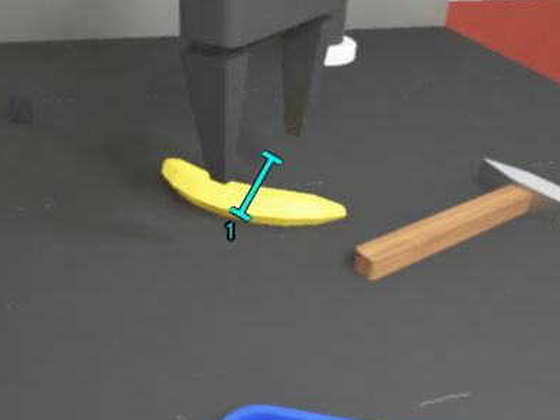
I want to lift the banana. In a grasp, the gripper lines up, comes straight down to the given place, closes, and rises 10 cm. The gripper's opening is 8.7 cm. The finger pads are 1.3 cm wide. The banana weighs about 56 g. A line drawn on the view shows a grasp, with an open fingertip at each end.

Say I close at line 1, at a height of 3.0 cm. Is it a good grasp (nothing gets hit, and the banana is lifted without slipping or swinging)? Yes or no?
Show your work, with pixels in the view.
Open fingertips: (240, 214) and (272, 157)
Way in: clear.
Between the pads: nothing. They close 0.7 cm short of it.
Answer: No
